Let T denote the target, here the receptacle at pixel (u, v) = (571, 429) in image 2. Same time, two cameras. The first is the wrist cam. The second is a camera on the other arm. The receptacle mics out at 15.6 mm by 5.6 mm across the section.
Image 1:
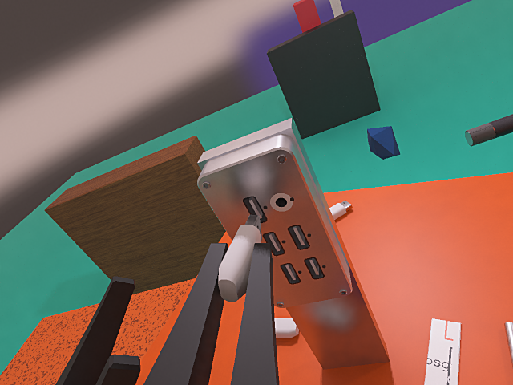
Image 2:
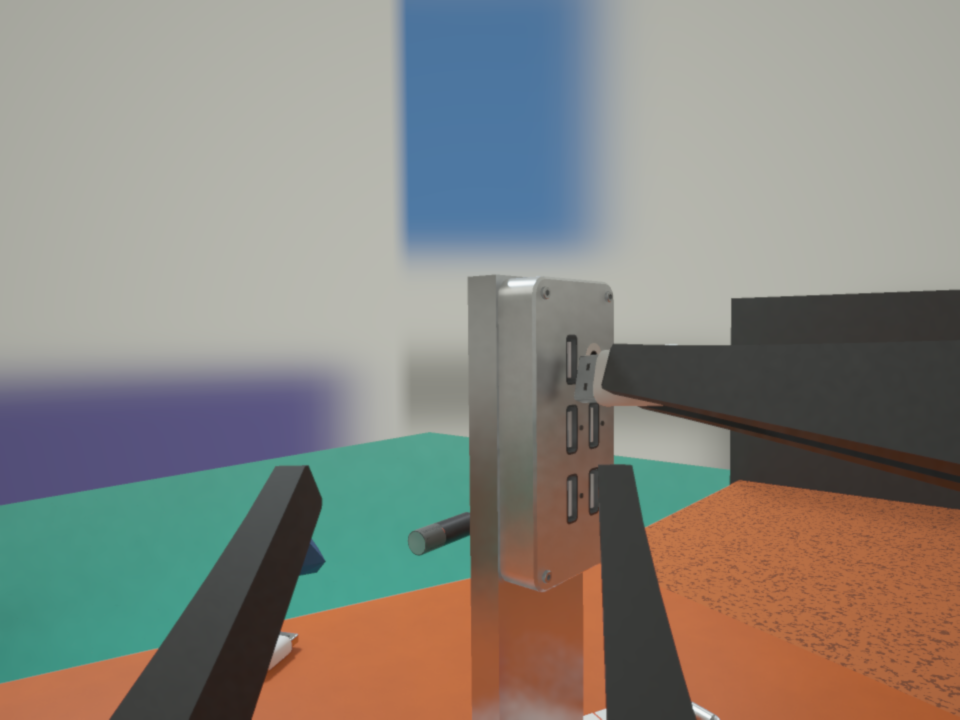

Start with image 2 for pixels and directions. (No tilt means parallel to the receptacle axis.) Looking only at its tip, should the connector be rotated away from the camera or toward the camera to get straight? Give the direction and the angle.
Toward the camera, 7.4°
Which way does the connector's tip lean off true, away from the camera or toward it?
Away
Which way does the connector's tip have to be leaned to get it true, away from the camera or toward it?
Toward
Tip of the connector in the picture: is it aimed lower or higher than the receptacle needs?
lower
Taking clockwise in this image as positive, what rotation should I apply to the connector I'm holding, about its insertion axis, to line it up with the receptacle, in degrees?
-18.4°
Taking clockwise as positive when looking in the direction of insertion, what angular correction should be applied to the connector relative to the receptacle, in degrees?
-18.4°
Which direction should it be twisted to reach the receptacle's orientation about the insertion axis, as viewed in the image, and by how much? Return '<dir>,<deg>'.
counterclockwise,18.4
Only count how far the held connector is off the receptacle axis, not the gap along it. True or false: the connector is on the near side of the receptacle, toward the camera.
True
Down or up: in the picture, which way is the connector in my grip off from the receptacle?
up
